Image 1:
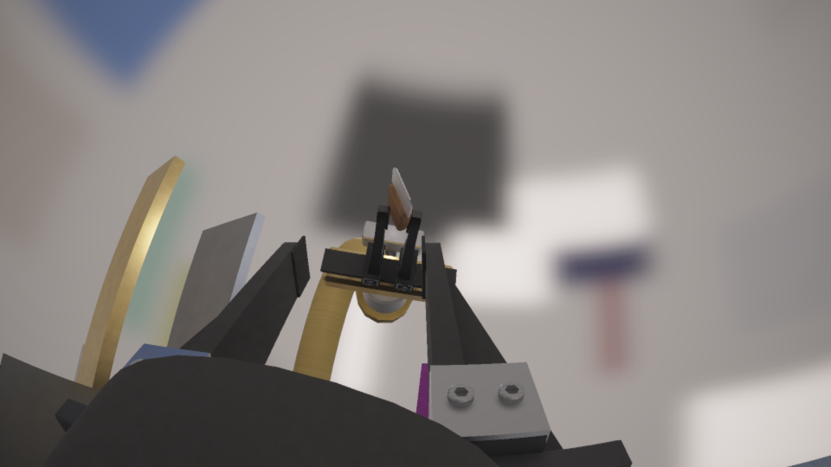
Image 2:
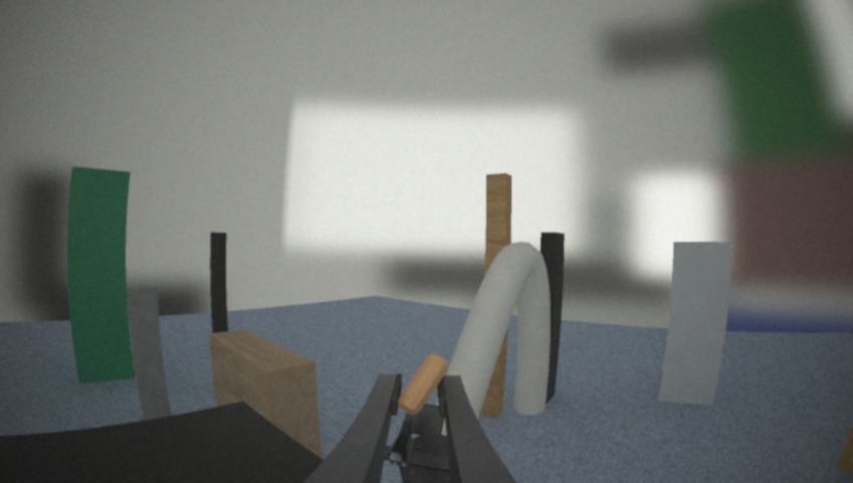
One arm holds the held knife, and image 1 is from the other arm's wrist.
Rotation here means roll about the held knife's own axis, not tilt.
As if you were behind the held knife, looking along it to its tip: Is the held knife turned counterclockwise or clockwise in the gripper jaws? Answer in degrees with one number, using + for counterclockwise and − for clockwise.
-32
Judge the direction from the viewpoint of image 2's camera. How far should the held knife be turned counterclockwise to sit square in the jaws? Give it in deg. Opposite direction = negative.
+32
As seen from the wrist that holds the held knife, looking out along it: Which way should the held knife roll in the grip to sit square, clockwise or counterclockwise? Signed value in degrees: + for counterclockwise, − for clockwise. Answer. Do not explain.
+32
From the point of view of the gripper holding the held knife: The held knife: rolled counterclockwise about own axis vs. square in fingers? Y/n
no
